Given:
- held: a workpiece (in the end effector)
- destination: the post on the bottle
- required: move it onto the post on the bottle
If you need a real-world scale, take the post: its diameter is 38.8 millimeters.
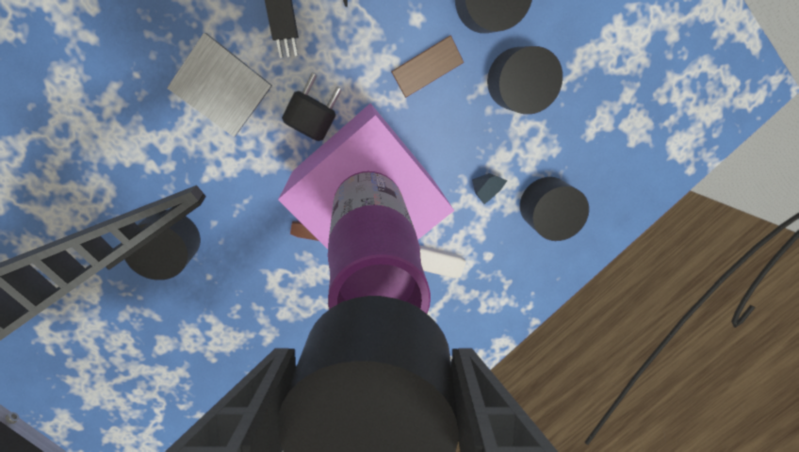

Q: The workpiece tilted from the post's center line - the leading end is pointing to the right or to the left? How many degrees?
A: right, 8 degrees

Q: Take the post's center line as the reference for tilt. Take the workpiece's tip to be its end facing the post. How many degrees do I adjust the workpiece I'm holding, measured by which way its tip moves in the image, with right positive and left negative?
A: -8°

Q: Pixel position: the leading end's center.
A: (377, 358)

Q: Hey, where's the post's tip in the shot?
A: (379, 302)

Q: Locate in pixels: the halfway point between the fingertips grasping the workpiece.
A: (373, 374)

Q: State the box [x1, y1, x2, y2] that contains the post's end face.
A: [329, 257, 428, 344]

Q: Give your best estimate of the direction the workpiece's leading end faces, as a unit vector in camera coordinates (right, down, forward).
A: [0.04, -0.36, 0.93]

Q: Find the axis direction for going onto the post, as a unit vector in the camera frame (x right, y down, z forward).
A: [-0.10, -0.35, 0.93]

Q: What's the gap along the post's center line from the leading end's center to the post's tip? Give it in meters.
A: 0.033 m

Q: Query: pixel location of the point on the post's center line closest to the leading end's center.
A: (386, 357)

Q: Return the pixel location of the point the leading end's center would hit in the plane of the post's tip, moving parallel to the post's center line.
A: (372, 303)
